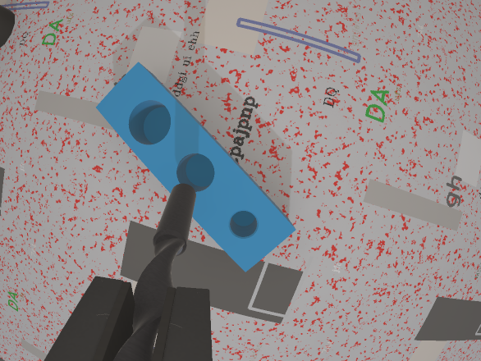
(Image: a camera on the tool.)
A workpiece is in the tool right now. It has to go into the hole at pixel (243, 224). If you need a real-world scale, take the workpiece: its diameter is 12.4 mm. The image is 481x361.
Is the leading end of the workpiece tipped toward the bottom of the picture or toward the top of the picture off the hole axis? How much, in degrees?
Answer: Up, 17.7°

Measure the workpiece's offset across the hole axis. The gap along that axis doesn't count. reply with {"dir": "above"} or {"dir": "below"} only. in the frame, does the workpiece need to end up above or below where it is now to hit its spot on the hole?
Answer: {"dir": "below"}

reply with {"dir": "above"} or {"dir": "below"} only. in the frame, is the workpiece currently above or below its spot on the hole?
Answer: {"dir": "above"}

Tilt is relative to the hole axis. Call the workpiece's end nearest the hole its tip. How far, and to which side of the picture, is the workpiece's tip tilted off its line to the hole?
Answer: 4.3° to the left

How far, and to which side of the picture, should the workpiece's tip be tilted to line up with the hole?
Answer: 4.3° to the right

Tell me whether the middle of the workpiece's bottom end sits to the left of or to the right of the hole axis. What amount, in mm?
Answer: Left, 29.5 mm

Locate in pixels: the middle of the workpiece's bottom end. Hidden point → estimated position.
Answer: x=183, y=193

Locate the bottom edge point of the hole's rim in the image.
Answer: x=243, y=237

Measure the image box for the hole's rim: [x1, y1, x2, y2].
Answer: [229, 211, 257, 237]

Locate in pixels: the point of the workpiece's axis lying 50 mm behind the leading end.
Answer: x=165, y=258

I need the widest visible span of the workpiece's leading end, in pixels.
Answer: 20 px

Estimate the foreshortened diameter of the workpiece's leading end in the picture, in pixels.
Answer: 18 px

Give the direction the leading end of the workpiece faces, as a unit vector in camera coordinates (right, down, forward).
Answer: [0.03, -0.37, 0.93]

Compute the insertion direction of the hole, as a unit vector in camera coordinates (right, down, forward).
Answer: [0.11, -0.07, 0.99]

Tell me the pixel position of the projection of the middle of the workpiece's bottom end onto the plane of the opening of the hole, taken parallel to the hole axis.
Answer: x=188, y=191

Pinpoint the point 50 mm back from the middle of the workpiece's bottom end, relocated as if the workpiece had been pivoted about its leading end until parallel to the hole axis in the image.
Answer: x=150, y=216

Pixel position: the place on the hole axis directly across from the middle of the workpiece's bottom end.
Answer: x=243, y=229
